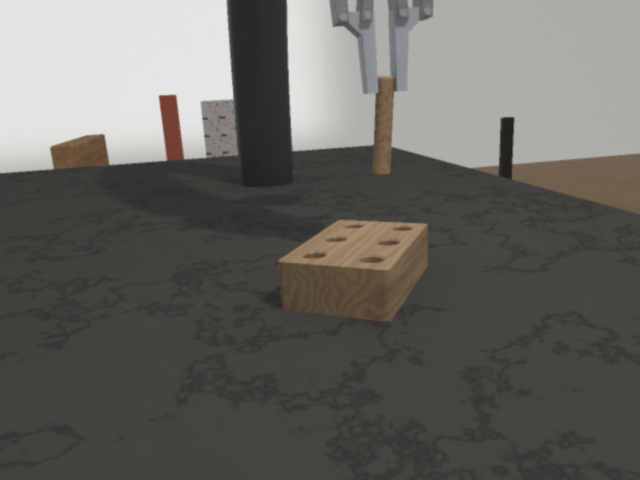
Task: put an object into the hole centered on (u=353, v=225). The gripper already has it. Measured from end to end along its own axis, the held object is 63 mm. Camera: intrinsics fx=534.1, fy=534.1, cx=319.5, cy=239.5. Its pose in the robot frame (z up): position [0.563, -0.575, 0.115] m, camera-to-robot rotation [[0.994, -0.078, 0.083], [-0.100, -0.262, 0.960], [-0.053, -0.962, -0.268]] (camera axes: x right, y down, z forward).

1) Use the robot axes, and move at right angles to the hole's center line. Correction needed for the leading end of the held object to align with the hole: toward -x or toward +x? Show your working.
Move to the right ≈ -19.8 mm, along [0.98, -0.18, 0.00]
Move away from the viewer ≈ -13.4 mm, along [0.18, 0.98, 0.00]
x: -19.8 × 0.98 + -13.4 × 0.18 = -21.8 mm
Answer: -x
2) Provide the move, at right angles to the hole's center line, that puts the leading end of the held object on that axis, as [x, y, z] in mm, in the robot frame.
[-21.8, -9.6, 0.0]
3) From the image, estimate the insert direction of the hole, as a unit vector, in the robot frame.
[0.00, 0.00, -1.00]
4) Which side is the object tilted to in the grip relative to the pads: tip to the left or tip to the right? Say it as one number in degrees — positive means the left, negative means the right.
5
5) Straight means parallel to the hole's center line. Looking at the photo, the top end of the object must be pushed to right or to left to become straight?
left
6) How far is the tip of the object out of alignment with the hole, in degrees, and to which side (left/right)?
4 degrees, left
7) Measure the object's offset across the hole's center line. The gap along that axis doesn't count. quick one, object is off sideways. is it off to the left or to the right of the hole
to the right
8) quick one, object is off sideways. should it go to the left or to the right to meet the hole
to the left
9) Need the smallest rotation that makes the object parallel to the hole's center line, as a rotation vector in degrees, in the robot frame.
[0, -4, 0]
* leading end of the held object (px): (381, 174)
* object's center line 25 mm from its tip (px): (382, 136)
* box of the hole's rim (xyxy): [343, 223, 362, 228]
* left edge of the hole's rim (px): (343, 225)
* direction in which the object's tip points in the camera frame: [-0.01, 0.97, 0.26]
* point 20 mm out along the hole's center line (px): (352, 196)
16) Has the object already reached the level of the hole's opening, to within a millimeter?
no
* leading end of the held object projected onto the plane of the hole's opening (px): (382, 219)
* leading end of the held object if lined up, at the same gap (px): (351, 179)
